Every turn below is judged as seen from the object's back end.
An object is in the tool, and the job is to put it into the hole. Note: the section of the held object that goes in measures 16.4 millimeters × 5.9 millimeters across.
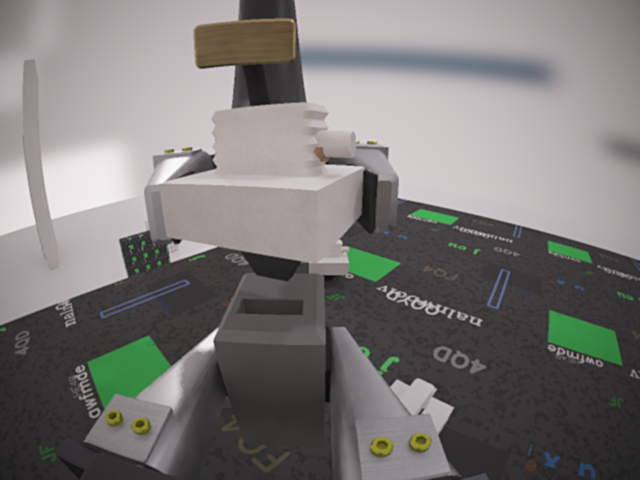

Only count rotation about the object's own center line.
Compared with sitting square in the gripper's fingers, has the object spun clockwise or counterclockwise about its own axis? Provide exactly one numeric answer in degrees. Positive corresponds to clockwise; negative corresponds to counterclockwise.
30

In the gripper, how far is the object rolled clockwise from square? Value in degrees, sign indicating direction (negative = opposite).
30
